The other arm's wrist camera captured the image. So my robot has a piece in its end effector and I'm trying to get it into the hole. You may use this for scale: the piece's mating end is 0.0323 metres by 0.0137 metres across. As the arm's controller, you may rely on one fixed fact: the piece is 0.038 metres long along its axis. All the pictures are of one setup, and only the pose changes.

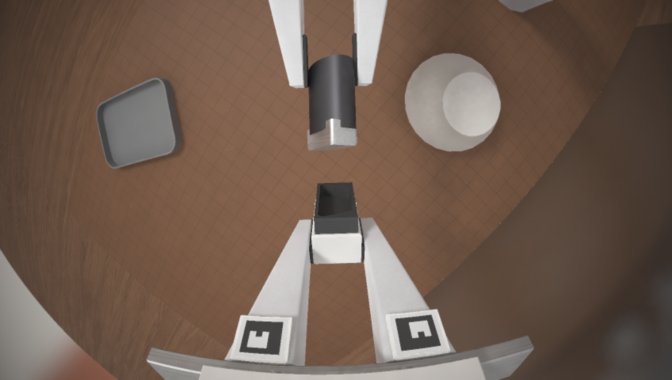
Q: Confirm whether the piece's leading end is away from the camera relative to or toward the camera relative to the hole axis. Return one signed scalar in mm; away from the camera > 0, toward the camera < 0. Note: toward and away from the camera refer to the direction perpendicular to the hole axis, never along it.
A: -0.6
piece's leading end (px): (332, 148)
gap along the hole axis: 24.9 mm

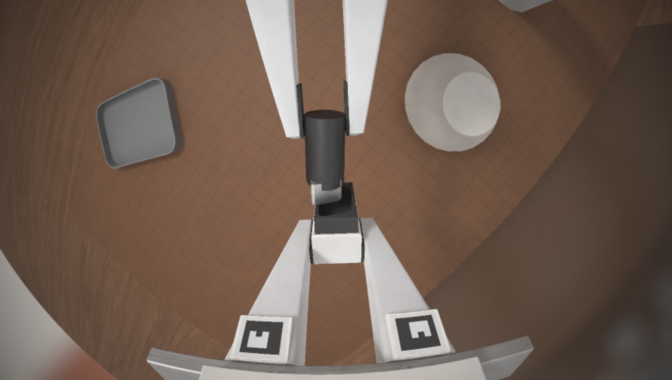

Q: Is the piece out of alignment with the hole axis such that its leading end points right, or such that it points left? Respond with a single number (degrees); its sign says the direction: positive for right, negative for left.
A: -2

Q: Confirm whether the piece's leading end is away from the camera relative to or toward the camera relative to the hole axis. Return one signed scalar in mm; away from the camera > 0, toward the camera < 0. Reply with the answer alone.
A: +4.8
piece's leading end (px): (325, 191)
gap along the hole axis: 1.7 mm

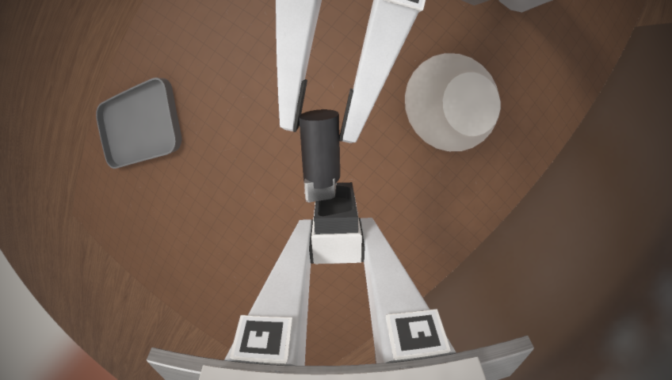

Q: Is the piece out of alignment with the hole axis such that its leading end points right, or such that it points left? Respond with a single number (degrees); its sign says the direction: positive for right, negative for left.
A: 0

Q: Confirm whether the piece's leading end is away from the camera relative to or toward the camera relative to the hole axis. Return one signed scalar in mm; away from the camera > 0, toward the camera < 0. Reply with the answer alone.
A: +10.0
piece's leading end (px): (322, 188)
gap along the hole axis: 0.8 mm

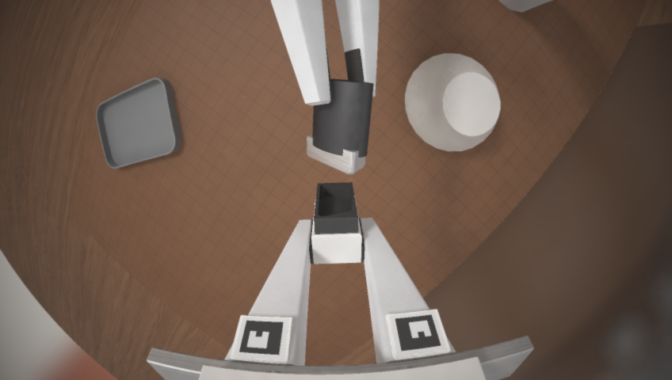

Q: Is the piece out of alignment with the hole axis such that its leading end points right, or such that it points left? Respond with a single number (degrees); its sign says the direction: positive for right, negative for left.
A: -5

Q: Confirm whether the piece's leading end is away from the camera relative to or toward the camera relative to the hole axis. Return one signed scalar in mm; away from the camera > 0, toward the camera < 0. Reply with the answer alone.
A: +3.8
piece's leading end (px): (337, 162)
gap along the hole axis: 16.8 mm

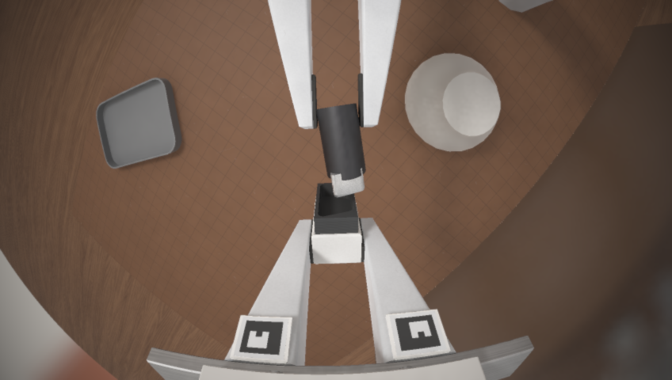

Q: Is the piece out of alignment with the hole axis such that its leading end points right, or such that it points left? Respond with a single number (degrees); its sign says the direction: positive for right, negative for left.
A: +8

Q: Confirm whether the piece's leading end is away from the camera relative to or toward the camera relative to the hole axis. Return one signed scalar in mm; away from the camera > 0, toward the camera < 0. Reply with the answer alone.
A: +2.1
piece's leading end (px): (348, 185)
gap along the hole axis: 5.5 mm

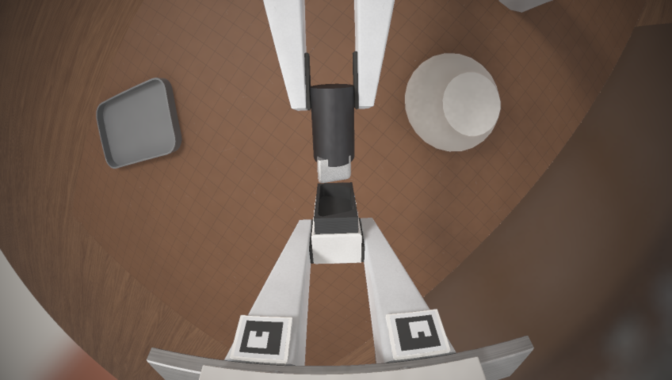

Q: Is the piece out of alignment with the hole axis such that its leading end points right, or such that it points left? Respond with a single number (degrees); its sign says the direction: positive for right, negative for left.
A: 0

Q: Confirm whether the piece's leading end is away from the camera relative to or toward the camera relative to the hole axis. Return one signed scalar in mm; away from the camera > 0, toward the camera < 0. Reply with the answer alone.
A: 0.0
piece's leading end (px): (334, 169)
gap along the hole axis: 14.6 mm

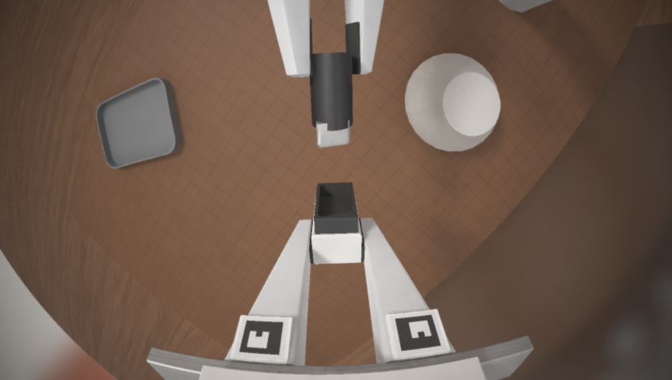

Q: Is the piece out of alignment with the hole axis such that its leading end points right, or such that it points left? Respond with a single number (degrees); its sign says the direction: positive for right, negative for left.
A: 0

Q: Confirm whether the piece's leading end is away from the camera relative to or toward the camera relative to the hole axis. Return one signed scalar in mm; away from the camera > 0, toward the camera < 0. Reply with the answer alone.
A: +4.8
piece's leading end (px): (332, 136)
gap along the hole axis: 28.6 mm
